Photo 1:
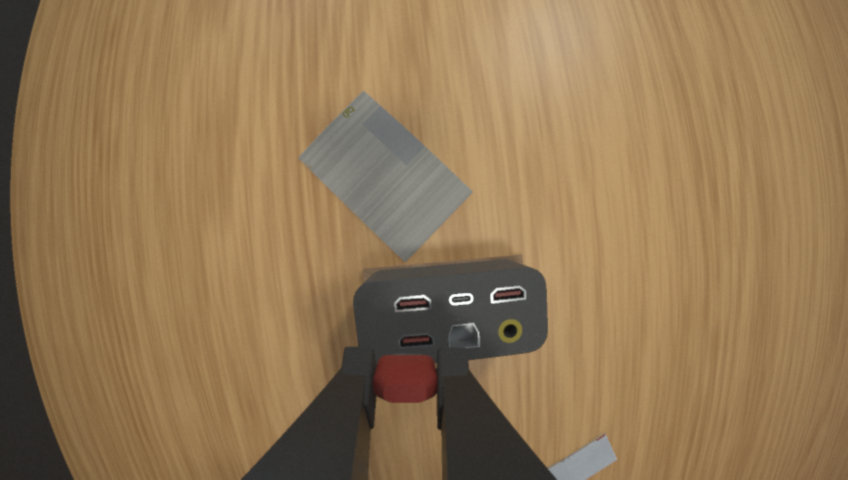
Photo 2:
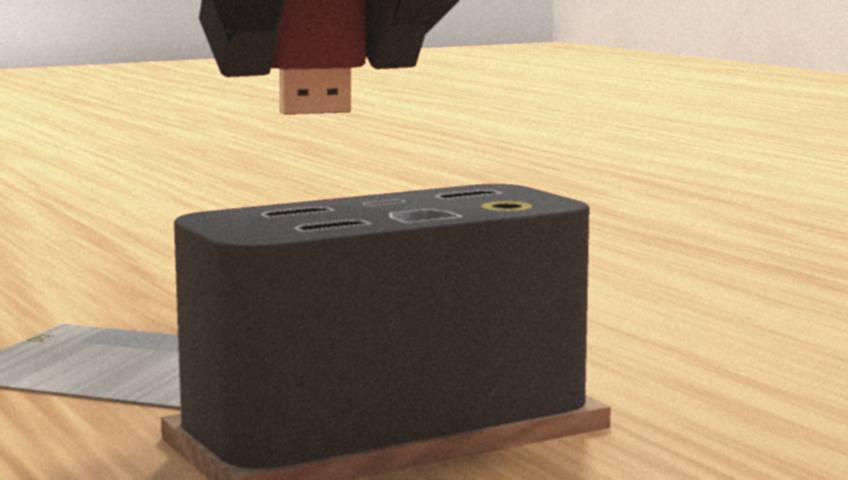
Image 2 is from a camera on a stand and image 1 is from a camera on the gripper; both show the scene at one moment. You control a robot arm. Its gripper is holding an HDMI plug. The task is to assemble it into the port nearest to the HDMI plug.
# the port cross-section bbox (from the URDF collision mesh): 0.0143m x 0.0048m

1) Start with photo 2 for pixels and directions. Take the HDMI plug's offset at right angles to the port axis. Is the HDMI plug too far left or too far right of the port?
left

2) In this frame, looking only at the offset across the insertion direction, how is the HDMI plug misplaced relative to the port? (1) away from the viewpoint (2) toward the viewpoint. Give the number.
2

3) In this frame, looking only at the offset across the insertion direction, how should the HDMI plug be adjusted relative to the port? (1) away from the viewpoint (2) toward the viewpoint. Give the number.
1

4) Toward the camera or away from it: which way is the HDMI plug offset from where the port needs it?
Toward
